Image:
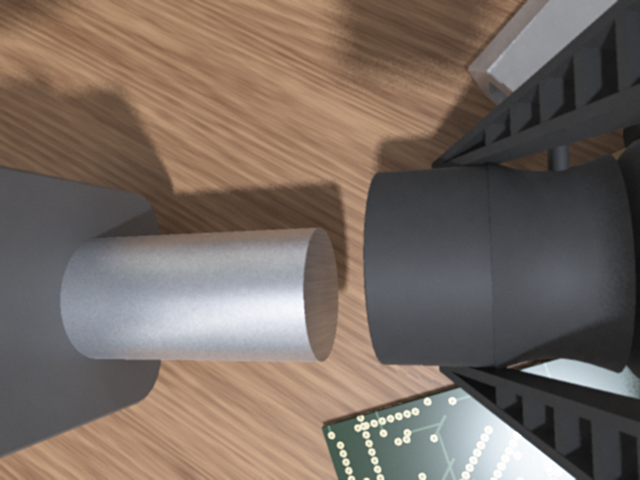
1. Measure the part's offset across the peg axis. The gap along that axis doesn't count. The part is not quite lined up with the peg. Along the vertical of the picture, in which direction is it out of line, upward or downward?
Upward

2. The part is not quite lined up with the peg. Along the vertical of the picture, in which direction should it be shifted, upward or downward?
Downward

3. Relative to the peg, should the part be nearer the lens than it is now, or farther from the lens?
Nearer

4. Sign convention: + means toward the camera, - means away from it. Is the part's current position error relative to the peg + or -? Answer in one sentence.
The error is -.

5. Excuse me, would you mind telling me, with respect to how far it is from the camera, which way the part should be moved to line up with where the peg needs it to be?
Nearer the camera
